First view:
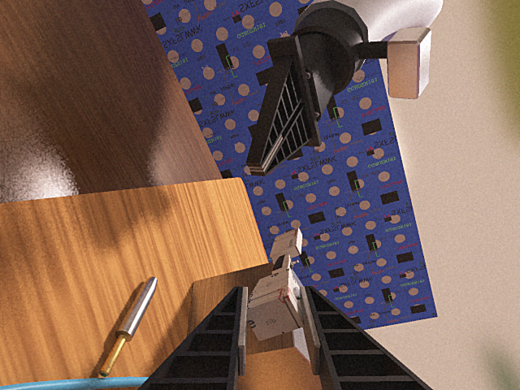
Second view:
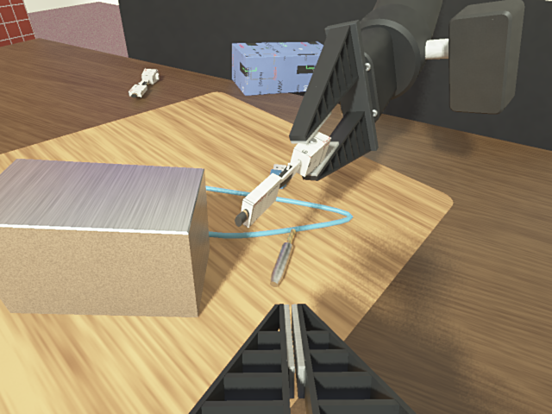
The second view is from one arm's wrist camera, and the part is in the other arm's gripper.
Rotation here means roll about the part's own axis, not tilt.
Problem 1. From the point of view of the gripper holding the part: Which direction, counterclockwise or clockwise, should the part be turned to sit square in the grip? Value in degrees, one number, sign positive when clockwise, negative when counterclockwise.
+27
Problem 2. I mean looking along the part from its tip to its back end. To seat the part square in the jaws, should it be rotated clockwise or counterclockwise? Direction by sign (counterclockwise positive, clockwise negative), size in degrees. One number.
+27
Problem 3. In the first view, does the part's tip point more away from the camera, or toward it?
Away
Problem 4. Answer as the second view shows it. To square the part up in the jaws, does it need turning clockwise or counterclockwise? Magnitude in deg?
Counterclockwise, 27 degrees
